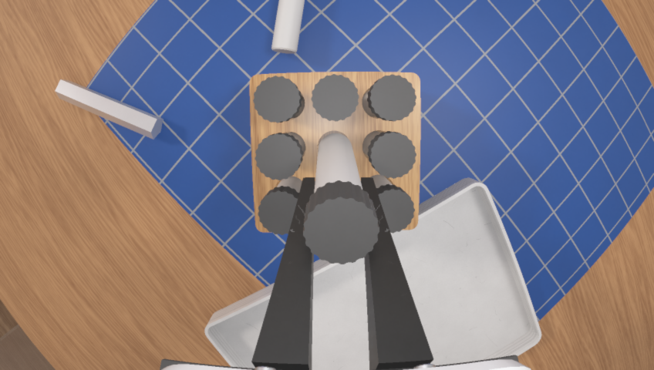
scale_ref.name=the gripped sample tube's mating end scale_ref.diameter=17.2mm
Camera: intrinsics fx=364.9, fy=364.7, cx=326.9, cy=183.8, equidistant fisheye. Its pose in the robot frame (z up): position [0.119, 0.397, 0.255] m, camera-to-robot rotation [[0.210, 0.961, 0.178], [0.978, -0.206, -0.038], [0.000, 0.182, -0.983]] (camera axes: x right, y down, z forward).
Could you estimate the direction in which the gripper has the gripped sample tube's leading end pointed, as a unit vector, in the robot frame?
[-0.17, 0.04, -0.98]
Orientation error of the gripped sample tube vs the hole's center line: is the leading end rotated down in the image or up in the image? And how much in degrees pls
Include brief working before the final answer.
Leading end at (335,149)
50 mm back along its center line: (337,183)
If it were straight, that would be at (338,160)
The difference has a component of 23.4 px down in the image
At about 2.64 px/mm, that's 23.4 / 2.64 = 8.9 mm
Its tail end leans asin(8.9 / 50) = 10° that way, so its leading end points up in the image
Answer: 10° up
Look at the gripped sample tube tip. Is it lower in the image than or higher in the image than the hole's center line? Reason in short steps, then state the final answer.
Leading end at (335,149), hole at (334,147)
Gap along the axis ≈ 29.1 mm
Pushed straight in, it lands at (334,144)
Its miss has a component of 2.4 px up in the image
Scale that way ≈ 1.7 px/mm
Offset = 2.4 / 1.7 = 1.4 mm
Answer: higher
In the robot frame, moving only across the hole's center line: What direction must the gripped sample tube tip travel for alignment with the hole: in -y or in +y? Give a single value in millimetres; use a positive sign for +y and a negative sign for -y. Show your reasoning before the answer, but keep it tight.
Move right ≈ -0.1 mm, along [0.21, 0.98, 0.00]
Move down in the image ≈ 1.4 mm, along [0.98, -0.21, 0.00]
y: -0.1 × 0.98 + 1.4 × -0.21 = -0.4 mm
Answer: -0.4
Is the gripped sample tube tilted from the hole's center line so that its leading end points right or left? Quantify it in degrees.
0°
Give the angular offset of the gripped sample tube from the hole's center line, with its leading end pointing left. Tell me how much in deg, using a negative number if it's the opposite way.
0
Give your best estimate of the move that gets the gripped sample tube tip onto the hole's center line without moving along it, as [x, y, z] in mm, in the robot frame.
[1.3, -0.4, 0.0]
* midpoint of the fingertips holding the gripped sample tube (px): (337,184)
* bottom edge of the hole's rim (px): (334,163)
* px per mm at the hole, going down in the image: 1.7
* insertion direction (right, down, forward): [0.00, -0.18, 0.98]
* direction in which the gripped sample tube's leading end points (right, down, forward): [0.00, -0.35, 0.94]
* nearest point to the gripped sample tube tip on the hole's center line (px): (335,151)
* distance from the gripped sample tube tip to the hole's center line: 1.4 mm
